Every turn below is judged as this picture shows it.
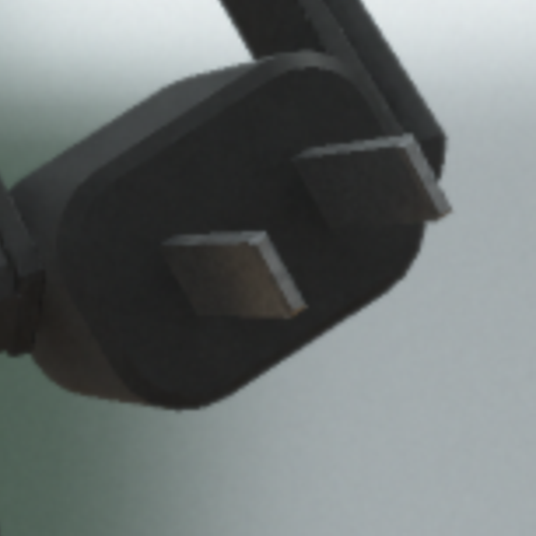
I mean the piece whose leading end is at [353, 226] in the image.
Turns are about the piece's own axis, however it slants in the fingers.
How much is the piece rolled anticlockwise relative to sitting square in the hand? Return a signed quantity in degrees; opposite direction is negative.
16.3
